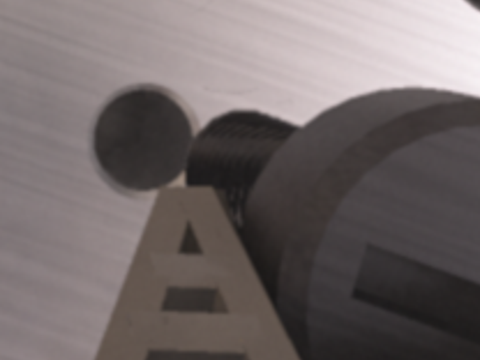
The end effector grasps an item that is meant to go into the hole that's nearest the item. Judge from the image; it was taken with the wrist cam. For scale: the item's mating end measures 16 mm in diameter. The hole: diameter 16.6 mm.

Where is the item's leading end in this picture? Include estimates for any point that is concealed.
(244, 172)
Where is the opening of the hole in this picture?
(145, 141)
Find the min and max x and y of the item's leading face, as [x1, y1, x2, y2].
[187, 113, 302, 231]
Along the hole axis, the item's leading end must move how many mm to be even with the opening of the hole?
41.1 mm
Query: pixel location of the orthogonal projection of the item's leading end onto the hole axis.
(222, 206)
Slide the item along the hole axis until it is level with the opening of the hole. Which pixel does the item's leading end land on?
(162, 115)
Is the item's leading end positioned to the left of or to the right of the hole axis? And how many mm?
2.9 mm right
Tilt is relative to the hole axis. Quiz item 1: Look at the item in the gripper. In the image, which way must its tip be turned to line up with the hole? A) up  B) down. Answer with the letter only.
A
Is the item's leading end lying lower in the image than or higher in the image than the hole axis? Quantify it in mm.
4.2 mm higher
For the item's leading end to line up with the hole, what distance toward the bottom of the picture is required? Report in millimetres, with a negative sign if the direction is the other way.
+4.2
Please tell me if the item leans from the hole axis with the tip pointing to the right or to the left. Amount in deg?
1° right
